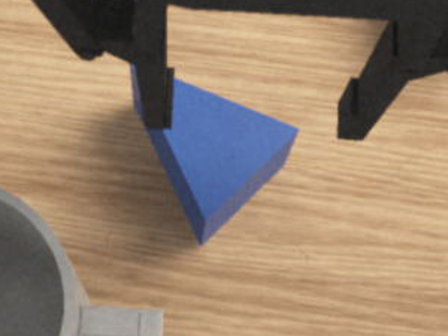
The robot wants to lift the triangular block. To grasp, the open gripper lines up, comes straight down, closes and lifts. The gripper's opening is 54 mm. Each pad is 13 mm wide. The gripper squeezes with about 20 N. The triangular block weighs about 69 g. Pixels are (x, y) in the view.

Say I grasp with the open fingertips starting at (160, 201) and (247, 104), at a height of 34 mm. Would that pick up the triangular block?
Yes
